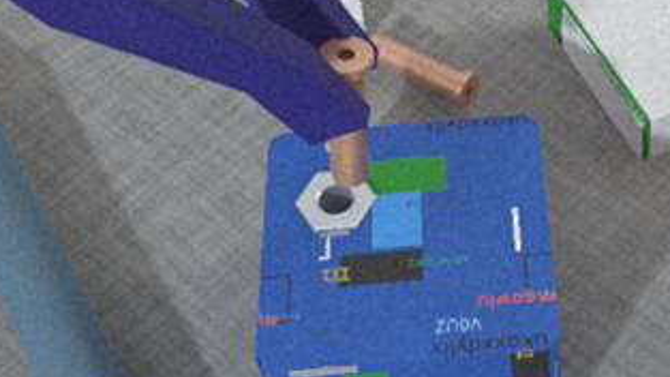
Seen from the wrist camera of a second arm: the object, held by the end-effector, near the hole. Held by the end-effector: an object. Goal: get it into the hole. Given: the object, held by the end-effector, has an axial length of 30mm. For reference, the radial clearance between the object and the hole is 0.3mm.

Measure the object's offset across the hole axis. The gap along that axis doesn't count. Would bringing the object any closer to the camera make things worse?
Yes
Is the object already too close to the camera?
Yes
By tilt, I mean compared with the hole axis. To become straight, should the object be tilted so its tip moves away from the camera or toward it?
It should be tilted so its tip moves away from the camera.
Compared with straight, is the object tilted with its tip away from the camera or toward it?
It's tilted with its tip toward the camera.
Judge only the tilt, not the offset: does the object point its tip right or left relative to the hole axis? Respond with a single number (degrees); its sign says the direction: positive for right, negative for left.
-7
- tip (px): (350,174)
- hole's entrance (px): (335,198)
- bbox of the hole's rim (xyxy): [317, 183, 354, 213]
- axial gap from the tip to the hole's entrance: 22 mm
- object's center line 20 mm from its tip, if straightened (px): (335,107)
